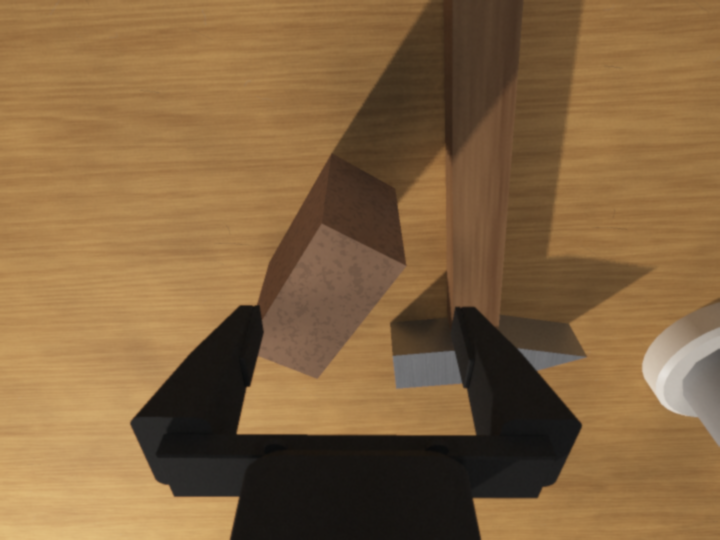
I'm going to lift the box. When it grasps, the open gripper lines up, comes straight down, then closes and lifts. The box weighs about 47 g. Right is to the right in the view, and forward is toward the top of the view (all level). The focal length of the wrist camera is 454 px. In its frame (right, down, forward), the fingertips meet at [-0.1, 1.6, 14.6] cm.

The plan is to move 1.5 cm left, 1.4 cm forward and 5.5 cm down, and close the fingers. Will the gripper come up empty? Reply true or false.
true

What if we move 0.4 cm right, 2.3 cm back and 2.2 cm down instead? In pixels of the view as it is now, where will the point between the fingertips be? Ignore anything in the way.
[367, 326]

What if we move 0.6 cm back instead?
[357, 333]

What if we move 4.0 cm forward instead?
[356, 206]

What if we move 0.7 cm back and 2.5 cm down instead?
[357, 289]
